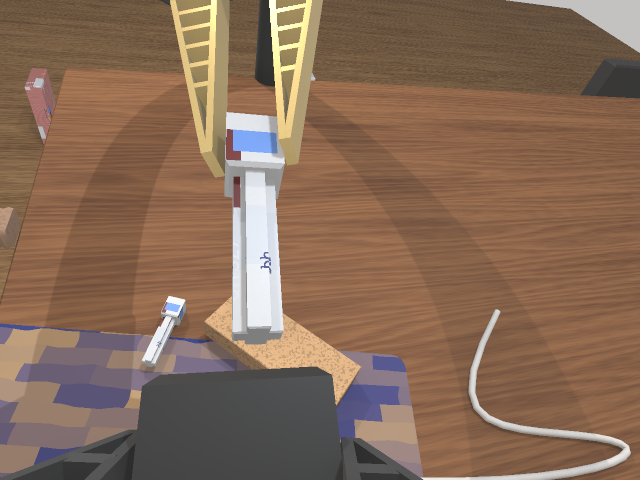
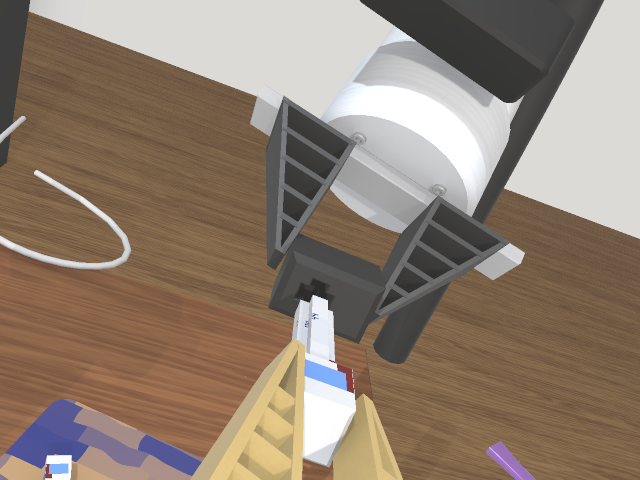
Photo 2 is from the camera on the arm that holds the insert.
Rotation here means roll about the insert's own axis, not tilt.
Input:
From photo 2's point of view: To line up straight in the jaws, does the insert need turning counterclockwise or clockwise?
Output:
clockwise
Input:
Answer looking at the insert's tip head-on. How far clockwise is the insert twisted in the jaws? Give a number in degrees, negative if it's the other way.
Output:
20.2
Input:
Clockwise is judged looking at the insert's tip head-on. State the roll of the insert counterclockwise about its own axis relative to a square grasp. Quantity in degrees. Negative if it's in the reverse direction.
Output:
-20.2
